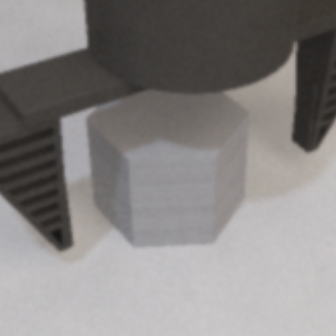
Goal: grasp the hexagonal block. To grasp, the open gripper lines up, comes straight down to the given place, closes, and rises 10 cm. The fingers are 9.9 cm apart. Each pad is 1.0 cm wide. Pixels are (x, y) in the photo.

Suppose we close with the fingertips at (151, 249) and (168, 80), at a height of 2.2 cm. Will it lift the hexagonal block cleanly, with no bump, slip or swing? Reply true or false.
true
